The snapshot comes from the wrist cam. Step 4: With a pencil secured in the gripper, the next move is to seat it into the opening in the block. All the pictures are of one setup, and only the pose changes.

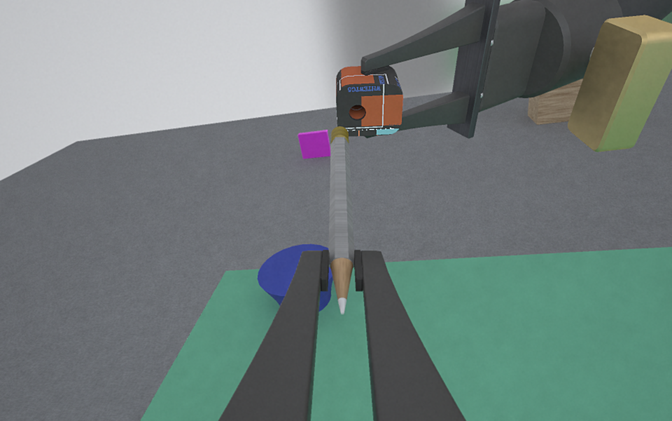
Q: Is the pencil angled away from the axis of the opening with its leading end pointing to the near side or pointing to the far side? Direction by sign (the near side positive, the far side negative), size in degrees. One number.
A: 0

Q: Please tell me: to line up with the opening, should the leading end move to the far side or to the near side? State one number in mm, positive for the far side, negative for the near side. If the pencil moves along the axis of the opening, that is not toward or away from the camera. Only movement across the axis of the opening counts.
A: 0
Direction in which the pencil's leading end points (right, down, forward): [0.00, -0.63, 0.77]

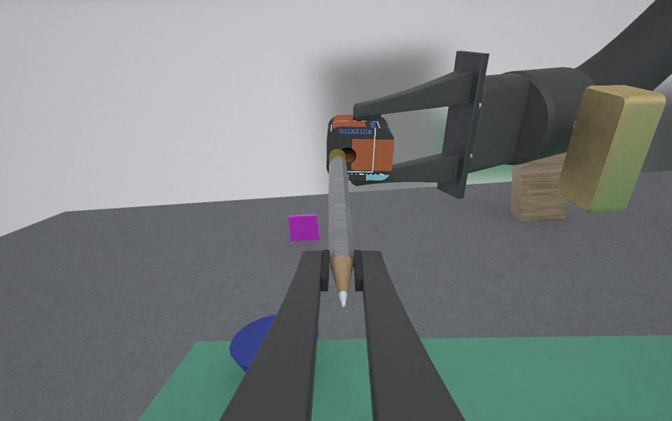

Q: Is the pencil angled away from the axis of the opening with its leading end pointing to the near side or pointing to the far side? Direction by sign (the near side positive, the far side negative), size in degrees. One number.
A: 4

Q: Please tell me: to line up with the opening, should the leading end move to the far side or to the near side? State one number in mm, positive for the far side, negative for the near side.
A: 2
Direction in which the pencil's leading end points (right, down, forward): [-0.01, -0.51, 0.86]
